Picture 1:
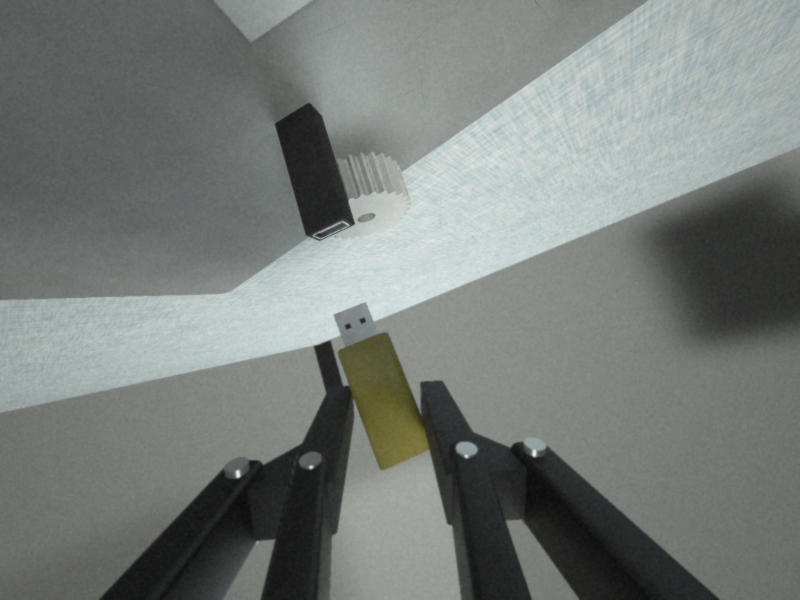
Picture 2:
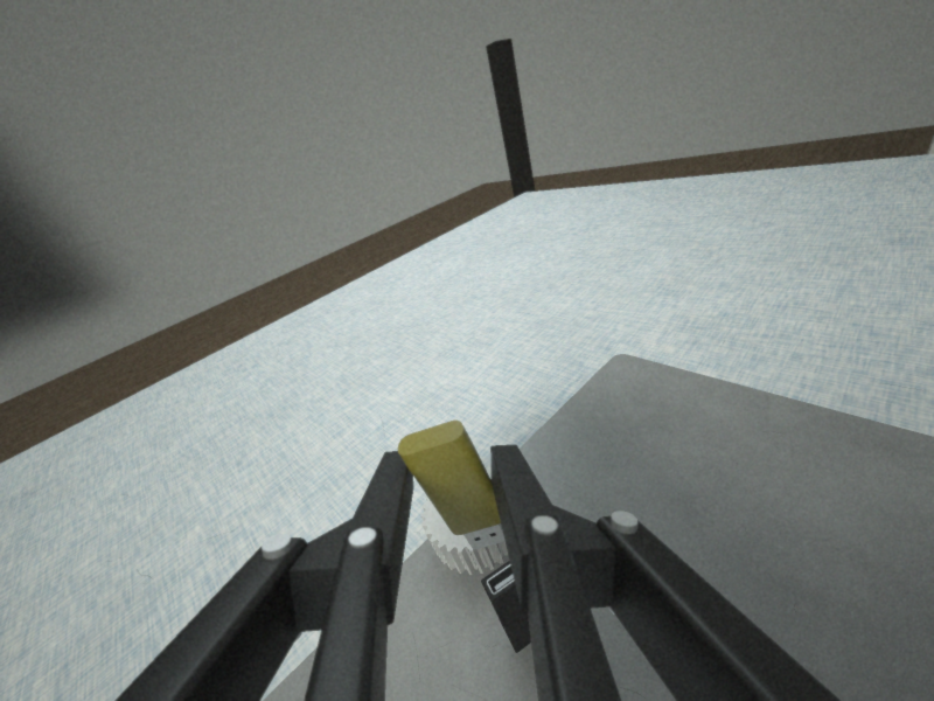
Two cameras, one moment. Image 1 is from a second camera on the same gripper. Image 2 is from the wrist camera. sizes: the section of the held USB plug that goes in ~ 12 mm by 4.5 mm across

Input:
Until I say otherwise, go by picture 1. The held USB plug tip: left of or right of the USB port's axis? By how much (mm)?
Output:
Left, 1.3 mm
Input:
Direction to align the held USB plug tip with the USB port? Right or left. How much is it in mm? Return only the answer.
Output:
Right, 1.3 mm
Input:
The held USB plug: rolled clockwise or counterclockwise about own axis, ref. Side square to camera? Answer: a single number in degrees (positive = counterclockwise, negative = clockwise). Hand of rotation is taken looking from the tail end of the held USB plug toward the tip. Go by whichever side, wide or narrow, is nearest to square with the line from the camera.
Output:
+3
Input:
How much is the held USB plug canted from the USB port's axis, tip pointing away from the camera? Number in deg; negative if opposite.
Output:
+2
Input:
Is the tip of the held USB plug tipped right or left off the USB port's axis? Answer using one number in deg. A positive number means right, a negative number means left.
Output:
-4
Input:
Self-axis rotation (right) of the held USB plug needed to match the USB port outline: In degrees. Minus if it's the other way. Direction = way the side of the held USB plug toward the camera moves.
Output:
-22
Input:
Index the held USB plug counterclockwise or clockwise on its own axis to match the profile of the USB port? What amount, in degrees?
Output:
Counterclockwise, 22 degrees
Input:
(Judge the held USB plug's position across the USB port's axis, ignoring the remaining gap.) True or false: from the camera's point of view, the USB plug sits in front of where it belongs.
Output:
True
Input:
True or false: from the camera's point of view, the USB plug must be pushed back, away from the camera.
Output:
True
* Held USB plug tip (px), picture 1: [350, 309]
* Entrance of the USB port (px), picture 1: [331, 230]
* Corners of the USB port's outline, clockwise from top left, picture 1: [313, 235], [342, 221], [348, 225], [320, 238]
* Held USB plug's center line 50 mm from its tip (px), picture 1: [404, 451]
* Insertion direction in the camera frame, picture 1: [-0.30, -0.94, 0.15]
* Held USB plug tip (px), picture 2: [489, 539]
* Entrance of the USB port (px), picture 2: [504, 577]
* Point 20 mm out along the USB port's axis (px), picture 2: [492, 549]
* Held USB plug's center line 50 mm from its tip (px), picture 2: [432, 441]
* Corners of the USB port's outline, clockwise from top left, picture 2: [487, 581], [514, 562], [521, 574], [493, 593]
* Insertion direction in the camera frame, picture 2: [0.26, 0.82, 0.51]
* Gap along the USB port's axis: 31.1 mm
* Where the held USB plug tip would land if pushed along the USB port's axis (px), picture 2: [508, 585]
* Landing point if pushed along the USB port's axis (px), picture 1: [326, 228]
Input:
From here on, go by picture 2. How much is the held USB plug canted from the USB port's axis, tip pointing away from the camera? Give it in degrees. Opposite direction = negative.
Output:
0
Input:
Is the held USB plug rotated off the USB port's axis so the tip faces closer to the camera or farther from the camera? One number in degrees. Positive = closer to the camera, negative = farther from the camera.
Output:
0
